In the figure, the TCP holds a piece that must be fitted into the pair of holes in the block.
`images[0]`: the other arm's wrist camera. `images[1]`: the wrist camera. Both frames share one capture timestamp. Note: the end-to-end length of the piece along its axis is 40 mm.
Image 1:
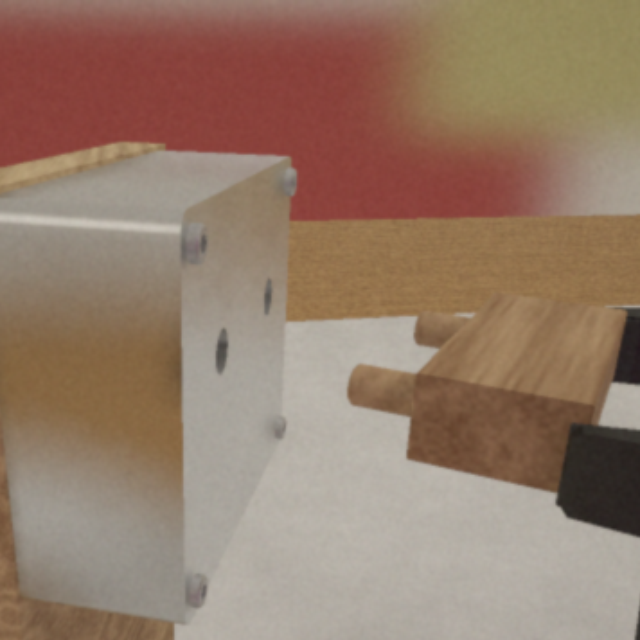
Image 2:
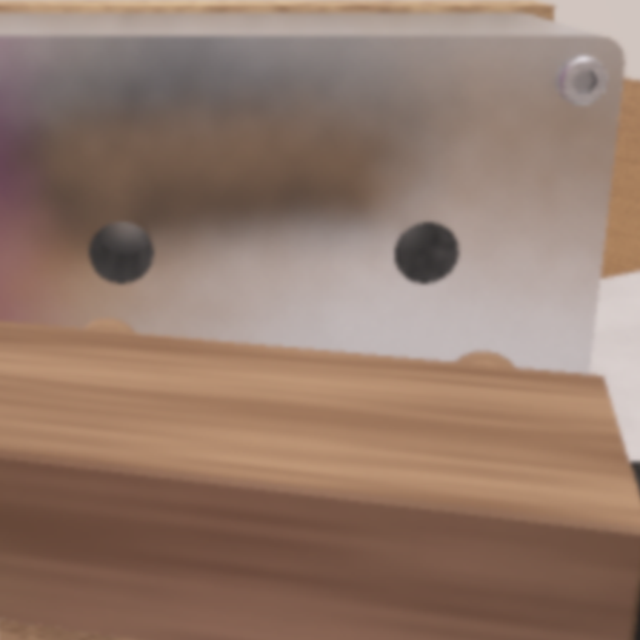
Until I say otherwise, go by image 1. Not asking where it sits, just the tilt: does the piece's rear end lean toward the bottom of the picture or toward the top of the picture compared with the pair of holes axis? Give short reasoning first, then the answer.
Leading end at (389, 352)
30 mm back along its center line: (545, 380)
If it were straight, that would be at (547, 367)
The difference has a component of 12.4 px toward the bottom of the picture
At about 5.37 px/mm, that's 12.4 / 5.37 = 2.3 mm
Its rear end leans asin(2.3 / 30) = 4° that way, so its leading end points toward the top of the picture
So: Down
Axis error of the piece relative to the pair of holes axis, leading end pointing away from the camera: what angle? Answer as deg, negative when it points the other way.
13
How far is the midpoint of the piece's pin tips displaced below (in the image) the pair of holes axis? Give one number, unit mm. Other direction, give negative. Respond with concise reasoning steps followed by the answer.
Leading end at (389, 352), pair of holes at (247, 321)
Gap along the axis ≈ 29.1 mm
Pushed straight in, it lands at (246, 339)
Its miss has a component of 18.2 px toward the bottom of the picture
Scale that way ≈ 4.92 px/mm
Offset = 18.2 / 4.92 = 3.7 mm
So: 3.7
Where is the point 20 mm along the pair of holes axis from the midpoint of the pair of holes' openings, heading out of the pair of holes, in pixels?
(345, 330)
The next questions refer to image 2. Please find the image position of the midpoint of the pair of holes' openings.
(273, 253)
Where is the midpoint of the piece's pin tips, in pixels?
(290, 364)
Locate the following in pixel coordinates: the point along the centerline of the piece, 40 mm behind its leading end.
(215, 568)
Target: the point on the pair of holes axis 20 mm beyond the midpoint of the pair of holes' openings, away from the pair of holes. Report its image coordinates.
(288, 304)
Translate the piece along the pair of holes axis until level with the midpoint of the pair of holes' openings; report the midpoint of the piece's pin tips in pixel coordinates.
(268, 279)
